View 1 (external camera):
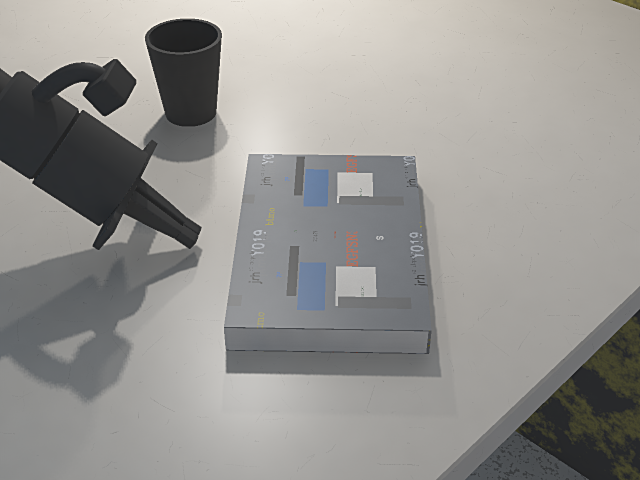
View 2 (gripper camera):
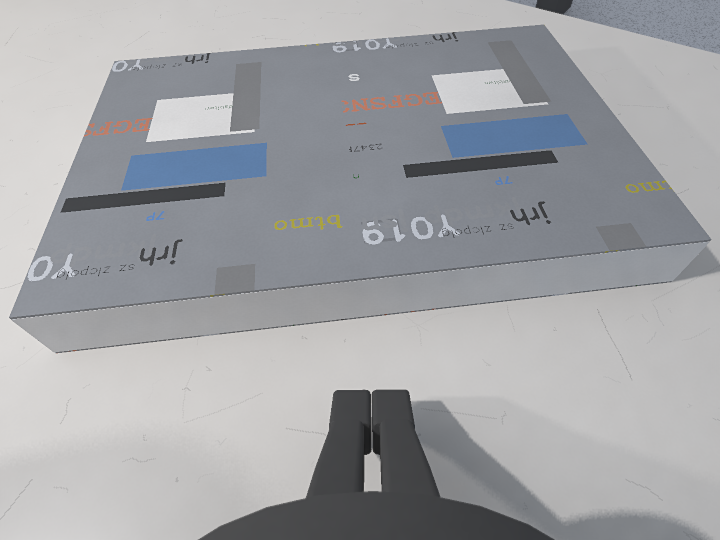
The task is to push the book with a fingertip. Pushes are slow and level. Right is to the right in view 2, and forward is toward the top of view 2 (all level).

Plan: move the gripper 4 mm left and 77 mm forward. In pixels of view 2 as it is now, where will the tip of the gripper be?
(357, 204)

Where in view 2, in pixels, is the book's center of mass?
(350, 154)

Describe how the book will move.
It slides along with almost no turn.
